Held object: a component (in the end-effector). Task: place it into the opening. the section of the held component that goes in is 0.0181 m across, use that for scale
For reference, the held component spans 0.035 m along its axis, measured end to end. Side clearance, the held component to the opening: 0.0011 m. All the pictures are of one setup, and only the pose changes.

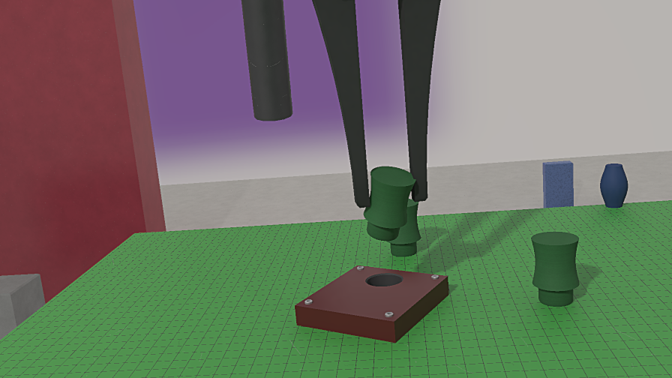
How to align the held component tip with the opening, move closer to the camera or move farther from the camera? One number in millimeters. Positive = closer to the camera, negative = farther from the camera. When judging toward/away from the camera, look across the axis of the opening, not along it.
-5.7
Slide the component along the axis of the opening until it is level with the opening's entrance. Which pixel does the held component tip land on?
[386, 283]

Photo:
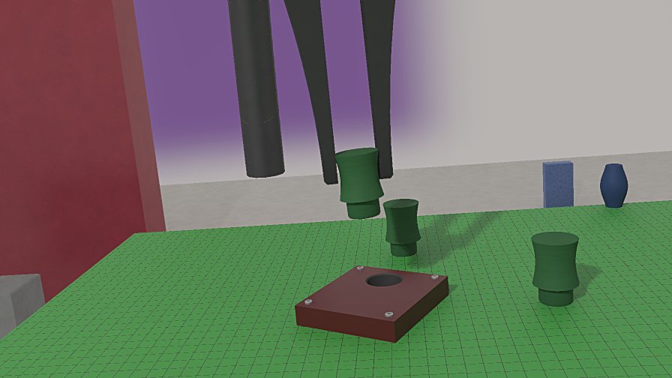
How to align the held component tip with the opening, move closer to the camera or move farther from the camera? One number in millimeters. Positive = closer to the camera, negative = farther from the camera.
-8.1
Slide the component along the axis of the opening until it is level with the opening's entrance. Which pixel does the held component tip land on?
[370, 285]

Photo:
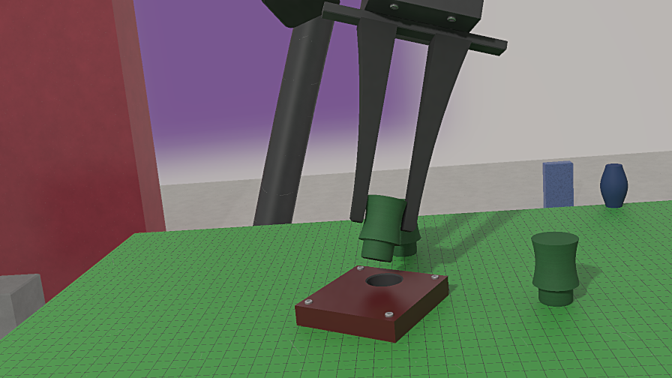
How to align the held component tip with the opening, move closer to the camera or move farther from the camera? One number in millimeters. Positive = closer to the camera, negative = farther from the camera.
0.8
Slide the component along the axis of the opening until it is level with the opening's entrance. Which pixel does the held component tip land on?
[377, 279]

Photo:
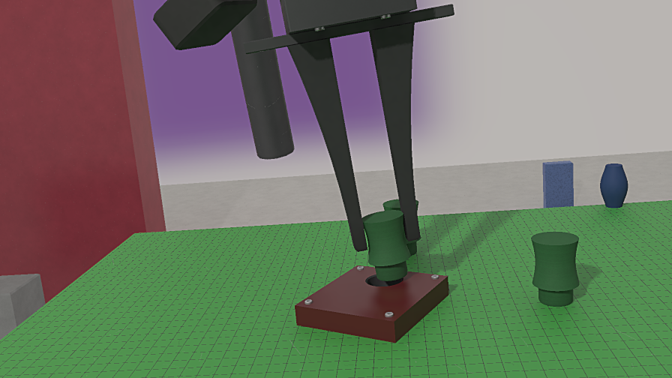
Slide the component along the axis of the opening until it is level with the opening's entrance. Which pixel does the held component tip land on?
[392, 279]

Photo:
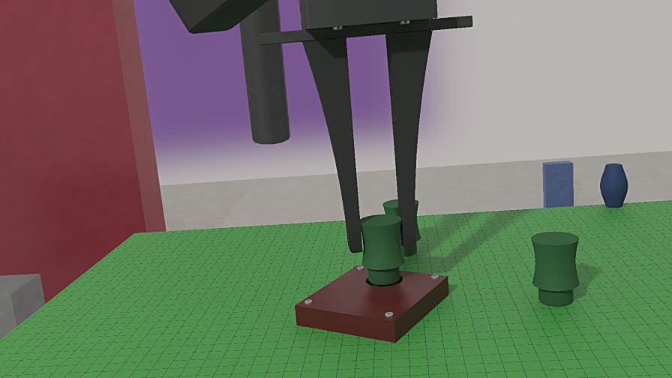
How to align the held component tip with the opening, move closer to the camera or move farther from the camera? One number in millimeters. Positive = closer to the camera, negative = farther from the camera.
0.0
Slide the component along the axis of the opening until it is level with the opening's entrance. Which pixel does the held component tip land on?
[384, 279]
